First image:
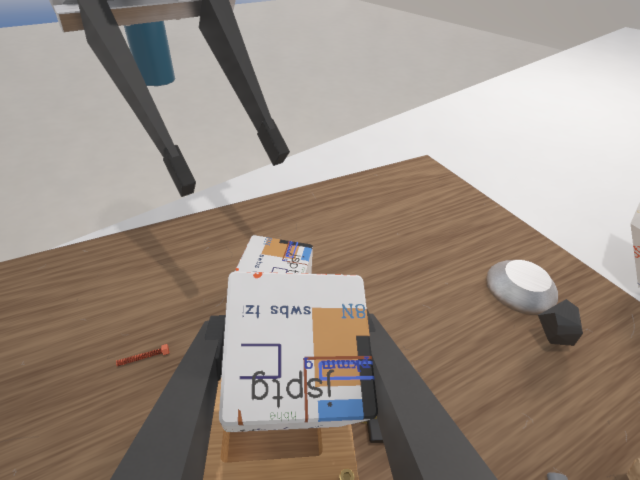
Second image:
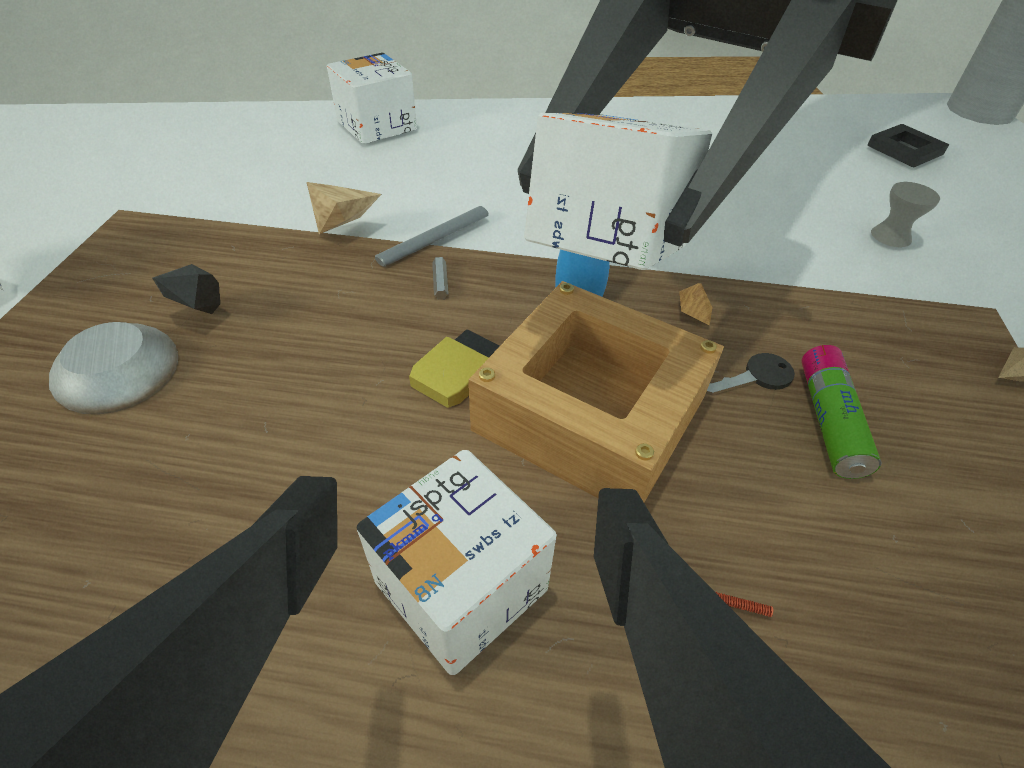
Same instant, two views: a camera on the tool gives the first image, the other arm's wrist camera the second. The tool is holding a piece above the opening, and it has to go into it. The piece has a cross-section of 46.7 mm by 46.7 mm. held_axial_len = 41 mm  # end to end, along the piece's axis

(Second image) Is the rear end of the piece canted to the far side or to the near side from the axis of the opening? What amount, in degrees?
Far side, 21°
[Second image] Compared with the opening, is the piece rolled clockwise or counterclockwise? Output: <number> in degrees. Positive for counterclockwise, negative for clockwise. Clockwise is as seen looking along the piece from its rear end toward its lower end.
1
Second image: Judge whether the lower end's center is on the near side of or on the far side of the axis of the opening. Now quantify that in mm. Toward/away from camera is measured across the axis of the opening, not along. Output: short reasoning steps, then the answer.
The second image: lower end at (607, 244), opening at (597, 360)
The first image: lower end at (285, 365), opening at (272, 408)
Let g be the gap along the axis, d the offset away from the second image's camera, and s the offset to the right in the second image
s ≈ -4.0 mm
In the second image it looks 42.7 mm out along the axis: 0.71 g + 0.7 d + 0.01 s = 42.7
In the first image it looks 15.3 mm out along the axis: 0.42 g - 0.87 d - 0.26 s = 15.3
Solving: g = 51.7 mm, d = 8.6 mm
Answer: Far side, 8.6 mm
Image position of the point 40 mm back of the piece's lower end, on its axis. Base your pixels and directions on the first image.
(299, 341)
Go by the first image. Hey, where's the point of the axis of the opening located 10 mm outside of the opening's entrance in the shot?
(272, 399)
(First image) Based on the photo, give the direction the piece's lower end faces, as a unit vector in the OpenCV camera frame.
[-0.19, 0.48, 0.86]
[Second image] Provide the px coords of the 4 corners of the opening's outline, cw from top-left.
(574, 309), (671, 349), (623, 421), (519, 371)
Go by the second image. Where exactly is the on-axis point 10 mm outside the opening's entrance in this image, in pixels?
(600, 343)
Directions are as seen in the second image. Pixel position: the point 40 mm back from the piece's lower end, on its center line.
(628, 126)
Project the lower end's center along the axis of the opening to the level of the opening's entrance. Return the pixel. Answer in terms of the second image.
(590, 345)
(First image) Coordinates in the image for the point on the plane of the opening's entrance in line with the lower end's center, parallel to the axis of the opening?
(286, 420)
